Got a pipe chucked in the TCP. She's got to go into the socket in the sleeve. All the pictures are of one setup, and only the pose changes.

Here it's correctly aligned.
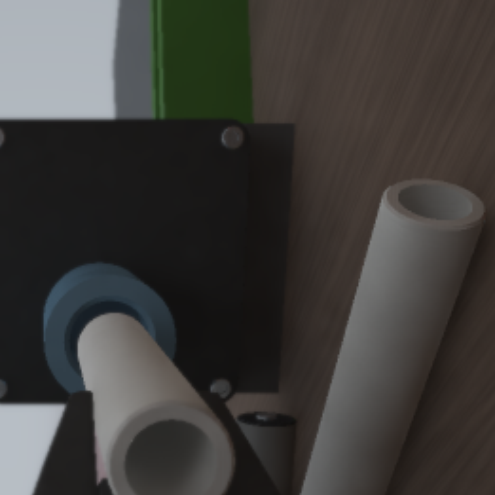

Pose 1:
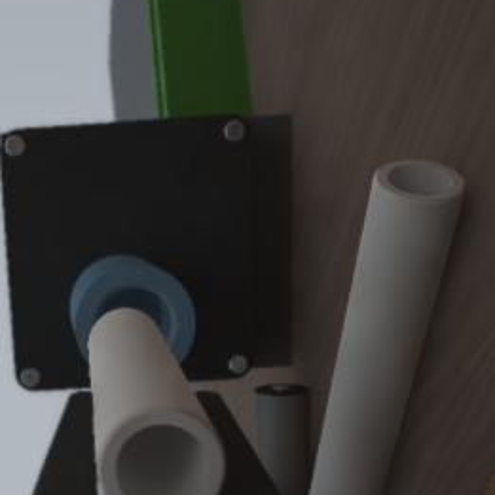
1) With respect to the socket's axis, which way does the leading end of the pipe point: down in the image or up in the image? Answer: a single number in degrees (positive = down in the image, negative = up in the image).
-1.0
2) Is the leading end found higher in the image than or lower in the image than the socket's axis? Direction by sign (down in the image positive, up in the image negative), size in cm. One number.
-0.01
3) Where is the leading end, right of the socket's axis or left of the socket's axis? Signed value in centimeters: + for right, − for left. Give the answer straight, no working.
-0.61
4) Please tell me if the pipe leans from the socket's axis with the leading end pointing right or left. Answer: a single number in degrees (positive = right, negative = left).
2.2
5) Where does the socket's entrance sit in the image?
(135, 325)
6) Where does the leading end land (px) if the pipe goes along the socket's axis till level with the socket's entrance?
(113, 325)

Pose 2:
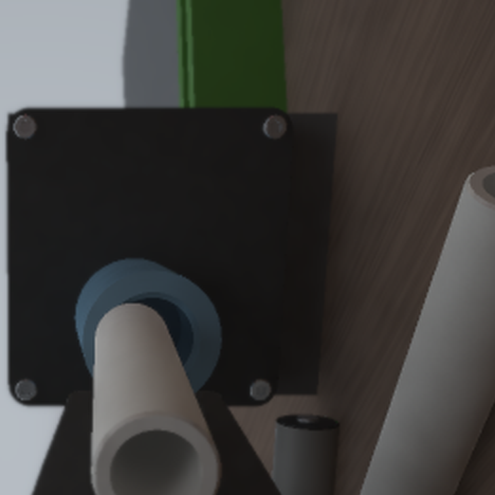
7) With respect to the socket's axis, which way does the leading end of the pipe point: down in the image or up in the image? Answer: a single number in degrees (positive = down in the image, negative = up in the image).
-2.1
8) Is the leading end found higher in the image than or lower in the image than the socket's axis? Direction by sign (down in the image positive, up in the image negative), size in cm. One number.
-0.04
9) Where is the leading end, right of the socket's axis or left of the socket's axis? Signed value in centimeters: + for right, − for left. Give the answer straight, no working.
-0.50
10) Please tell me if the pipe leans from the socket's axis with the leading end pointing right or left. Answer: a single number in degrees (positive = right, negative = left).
3.5
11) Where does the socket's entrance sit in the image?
(151, 340)
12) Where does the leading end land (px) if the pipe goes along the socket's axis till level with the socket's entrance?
(131, 339)

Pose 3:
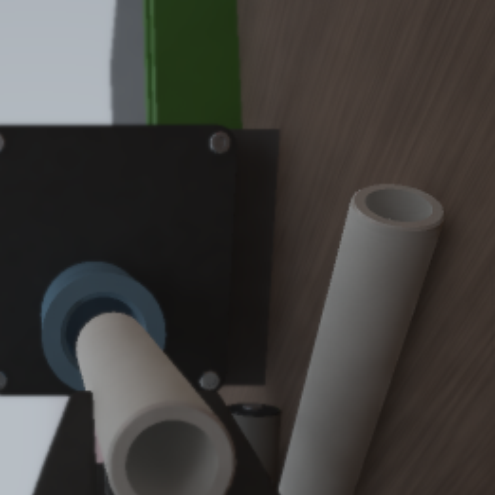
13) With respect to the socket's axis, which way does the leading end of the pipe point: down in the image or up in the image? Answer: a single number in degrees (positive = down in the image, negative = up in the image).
-0.1
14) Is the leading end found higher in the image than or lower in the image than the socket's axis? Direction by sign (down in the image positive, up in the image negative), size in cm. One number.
-0.07
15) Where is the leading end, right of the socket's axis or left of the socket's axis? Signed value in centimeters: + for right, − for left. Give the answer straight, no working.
0.03
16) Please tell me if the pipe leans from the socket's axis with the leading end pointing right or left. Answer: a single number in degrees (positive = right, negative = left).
-0.1
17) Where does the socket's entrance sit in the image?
(103, 335)
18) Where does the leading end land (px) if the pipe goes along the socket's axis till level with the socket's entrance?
(104, 332)

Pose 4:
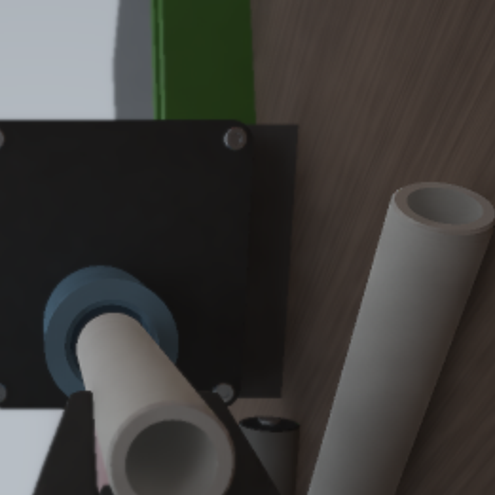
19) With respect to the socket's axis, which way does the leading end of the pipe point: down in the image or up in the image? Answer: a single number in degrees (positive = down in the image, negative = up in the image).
0.0
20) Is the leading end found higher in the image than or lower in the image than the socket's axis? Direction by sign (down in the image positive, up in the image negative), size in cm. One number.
-0.07
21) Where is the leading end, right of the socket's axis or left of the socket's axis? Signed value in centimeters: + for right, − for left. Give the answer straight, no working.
-0.03
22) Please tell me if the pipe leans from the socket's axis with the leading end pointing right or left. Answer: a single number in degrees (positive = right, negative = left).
-0.1
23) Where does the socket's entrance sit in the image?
(111, 346)
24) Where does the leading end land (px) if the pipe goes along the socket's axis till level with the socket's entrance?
(110, 343)

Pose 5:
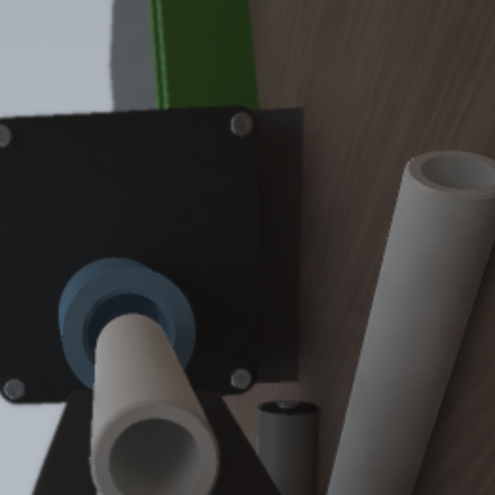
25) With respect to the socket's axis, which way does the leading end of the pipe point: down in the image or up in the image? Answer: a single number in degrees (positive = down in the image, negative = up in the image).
-0.2
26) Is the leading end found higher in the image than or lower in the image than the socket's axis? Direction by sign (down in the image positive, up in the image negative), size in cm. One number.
0.24
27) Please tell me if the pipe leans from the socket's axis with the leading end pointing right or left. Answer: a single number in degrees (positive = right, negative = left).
3.7
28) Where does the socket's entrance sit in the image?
(128, 334)
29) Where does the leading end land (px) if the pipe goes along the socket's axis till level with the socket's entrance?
(128, 344)

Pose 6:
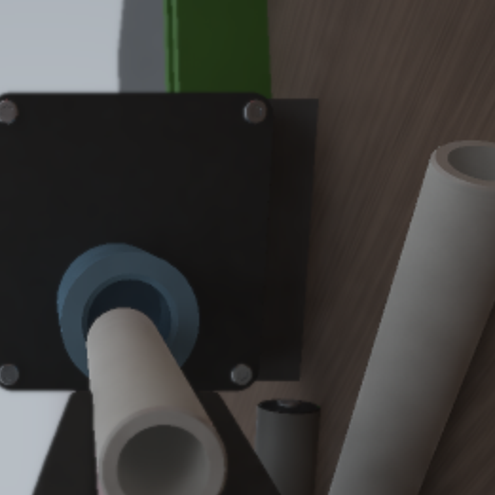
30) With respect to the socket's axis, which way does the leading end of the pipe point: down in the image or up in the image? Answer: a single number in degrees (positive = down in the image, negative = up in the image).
-1.1
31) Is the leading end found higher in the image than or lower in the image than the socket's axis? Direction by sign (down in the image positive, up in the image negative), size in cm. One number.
0.50
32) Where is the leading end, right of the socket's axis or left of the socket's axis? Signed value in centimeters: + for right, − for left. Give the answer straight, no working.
-0.18
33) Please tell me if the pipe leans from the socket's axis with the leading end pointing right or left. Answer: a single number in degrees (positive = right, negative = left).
1.8
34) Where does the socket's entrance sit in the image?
(129, 322)
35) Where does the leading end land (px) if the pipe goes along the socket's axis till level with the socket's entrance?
(122, 342)

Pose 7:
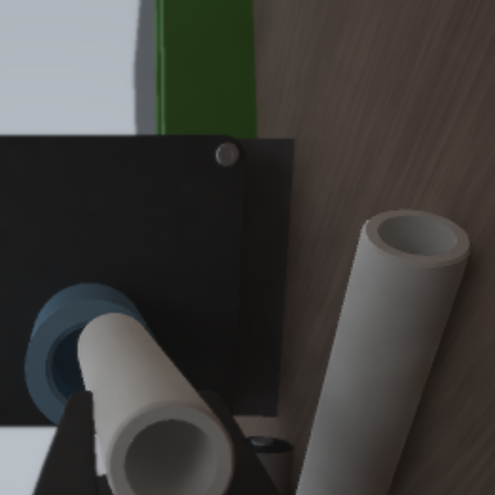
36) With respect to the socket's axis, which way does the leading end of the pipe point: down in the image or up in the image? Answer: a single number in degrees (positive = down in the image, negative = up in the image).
0.1
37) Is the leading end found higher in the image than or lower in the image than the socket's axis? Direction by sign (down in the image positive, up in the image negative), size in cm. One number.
-0.54
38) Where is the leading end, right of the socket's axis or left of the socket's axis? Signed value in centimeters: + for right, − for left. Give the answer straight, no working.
0.50
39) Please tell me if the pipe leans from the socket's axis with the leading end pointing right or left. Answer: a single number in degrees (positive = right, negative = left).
-1.8
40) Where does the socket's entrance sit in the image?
(92, 368)
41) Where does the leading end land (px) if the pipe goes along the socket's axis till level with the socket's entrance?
(113, 347)
